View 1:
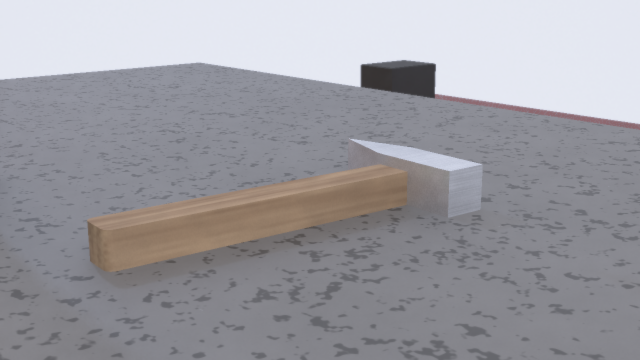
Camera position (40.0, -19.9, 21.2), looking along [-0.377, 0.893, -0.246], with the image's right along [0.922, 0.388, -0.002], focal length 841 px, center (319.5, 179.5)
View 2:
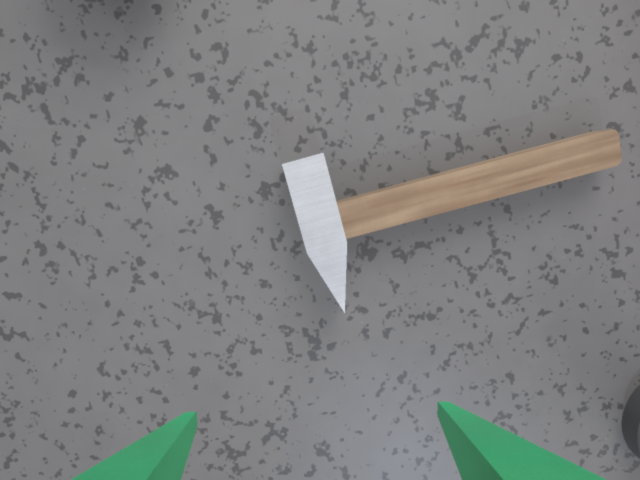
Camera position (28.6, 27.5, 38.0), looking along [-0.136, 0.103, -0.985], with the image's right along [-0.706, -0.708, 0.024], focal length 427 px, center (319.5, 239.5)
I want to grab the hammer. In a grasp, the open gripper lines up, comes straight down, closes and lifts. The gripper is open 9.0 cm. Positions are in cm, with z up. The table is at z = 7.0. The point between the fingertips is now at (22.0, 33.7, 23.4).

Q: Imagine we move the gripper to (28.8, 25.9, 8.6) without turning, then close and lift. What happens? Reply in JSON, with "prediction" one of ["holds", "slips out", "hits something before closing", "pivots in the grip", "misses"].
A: {"prediction": "slips out"}

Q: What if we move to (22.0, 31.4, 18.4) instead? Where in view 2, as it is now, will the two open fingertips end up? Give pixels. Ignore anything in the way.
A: (256, 326) and (441, 319)

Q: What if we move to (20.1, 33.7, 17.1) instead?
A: (256, 372) and (426, 365)
